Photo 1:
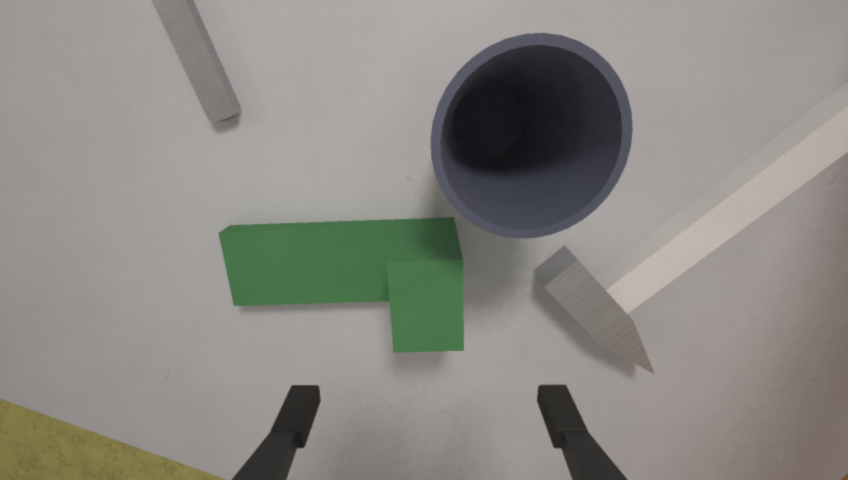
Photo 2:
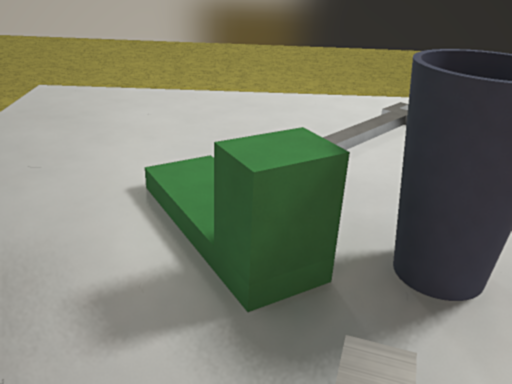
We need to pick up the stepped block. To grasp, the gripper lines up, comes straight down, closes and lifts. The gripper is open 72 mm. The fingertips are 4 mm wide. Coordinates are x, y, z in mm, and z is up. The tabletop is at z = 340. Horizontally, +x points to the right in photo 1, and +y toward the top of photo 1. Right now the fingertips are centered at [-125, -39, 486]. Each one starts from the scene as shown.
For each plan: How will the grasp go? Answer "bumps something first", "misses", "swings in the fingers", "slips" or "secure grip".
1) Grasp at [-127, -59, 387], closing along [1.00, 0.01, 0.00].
secure grip
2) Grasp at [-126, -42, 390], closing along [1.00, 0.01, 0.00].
secure grip
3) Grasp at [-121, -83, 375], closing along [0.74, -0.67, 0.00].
slips
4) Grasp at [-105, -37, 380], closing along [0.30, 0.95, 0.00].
bumps something first
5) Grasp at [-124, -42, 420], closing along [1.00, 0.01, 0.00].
misses
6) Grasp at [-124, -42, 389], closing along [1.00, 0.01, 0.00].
secure grip
